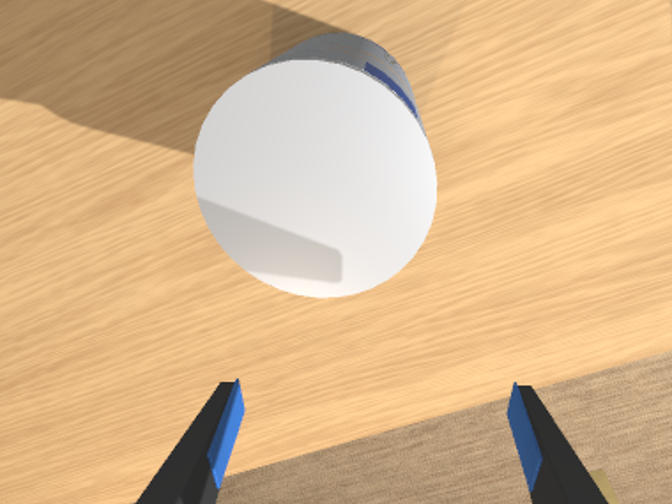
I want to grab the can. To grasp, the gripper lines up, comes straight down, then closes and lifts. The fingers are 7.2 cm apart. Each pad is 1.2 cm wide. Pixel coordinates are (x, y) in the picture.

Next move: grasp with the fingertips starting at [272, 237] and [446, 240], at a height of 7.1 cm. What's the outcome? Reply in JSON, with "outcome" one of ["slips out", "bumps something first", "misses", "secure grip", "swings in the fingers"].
{"outcome": "bumps something first"}
